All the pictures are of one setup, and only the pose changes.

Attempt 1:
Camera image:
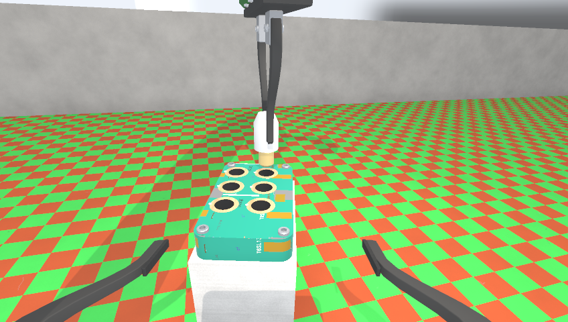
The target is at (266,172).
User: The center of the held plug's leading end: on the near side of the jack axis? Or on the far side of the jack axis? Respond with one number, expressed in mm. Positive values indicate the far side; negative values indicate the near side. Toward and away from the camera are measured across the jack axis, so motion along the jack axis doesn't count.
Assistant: 0.0

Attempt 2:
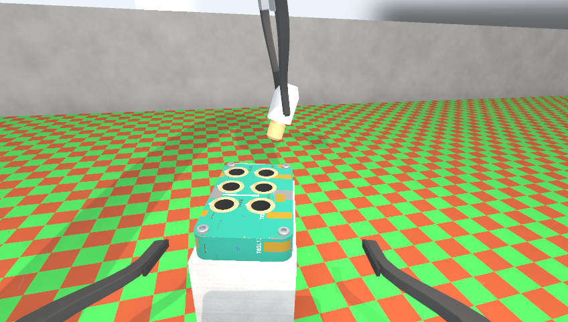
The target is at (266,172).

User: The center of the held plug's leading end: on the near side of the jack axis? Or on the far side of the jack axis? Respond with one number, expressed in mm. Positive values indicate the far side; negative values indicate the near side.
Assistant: 0.0

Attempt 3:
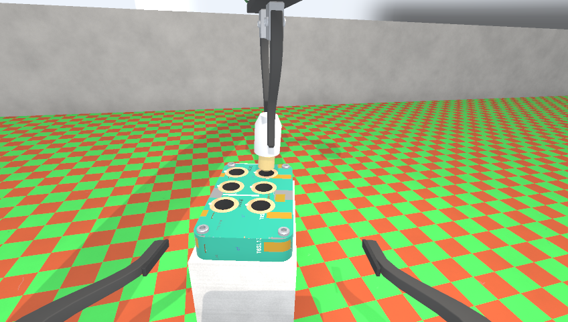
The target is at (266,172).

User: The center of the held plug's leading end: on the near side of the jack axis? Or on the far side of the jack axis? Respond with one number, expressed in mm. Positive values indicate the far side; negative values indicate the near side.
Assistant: -12.8

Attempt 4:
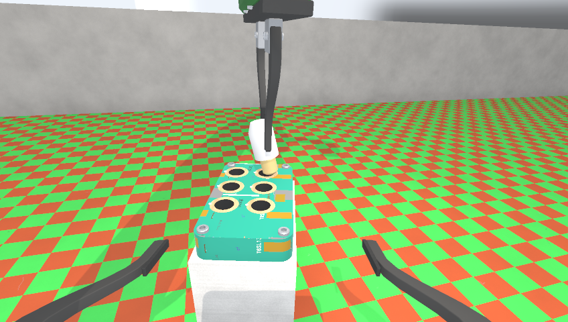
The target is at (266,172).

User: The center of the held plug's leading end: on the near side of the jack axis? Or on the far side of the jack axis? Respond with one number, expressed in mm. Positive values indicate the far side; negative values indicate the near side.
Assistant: -6.6
